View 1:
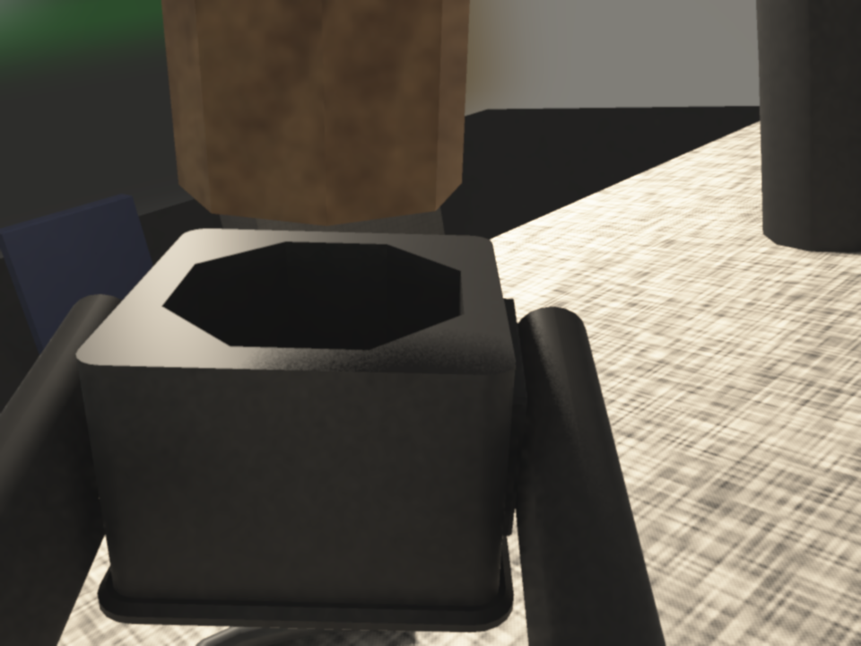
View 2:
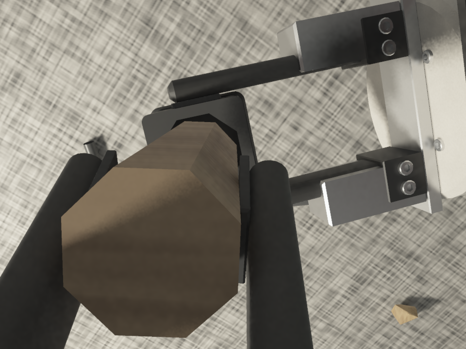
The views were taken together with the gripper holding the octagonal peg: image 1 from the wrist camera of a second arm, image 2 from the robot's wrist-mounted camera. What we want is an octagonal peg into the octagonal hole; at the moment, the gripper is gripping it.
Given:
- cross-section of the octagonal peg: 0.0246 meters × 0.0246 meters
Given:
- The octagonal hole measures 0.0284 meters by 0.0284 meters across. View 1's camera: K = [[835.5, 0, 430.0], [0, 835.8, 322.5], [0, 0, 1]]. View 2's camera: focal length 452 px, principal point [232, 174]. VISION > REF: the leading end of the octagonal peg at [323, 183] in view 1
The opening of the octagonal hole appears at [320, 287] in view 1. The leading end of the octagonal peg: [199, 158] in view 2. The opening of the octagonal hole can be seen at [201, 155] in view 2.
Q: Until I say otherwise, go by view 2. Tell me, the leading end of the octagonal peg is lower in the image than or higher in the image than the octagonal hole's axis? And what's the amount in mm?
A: 1 mm higher
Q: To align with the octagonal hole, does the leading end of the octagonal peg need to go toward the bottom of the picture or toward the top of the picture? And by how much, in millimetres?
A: 1 mm down
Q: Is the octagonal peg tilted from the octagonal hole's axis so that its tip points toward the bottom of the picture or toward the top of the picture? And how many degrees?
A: 0°
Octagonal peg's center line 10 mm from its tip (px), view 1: [320, 74]
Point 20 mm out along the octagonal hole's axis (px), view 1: [314, 81]
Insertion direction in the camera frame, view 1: [-0.03, 0.91, 0.40]
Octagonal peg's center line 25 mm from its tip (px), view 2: [192, 171]
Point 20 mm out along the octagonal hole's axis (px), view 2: [197, 164]
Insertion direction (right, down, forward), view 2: [0.00, -0.19, 0.98]
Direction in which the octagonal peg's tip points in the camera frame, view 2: [0.00, -0.18, 0.98]
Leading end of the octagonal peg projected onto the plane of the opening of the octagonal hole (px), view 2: [201, 154]
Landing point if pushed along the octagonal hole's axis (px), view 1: [326, 287]
